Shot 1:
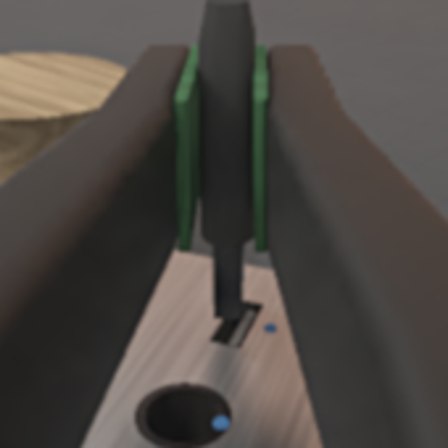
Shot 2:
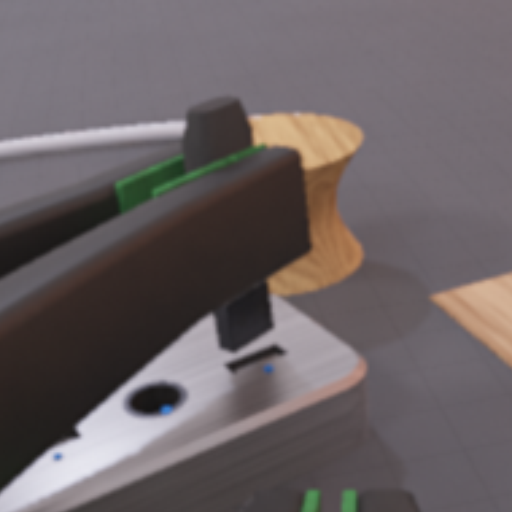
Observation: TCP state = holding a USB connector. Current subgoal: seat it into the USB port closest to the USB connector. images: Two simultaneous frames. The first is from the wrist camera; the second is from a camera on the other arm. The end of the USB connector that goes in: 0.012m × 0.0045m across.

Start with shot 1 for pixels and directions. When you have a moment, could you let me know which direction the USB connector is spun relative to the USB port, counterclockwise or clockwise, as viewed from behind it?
Counterclockwise

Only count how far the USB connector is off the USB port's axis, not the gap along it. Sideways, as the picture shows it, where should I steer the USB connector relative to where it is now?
Further right

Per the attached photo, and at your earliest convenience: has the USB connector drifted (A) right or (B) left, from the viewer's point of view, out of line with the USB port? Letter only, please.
B

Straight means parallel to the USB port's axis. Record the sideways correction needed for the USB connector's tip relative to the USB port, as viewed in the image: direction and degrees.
Left, 3°

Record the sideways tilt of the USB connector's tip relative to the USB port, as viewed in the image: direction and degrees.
Right, 3°
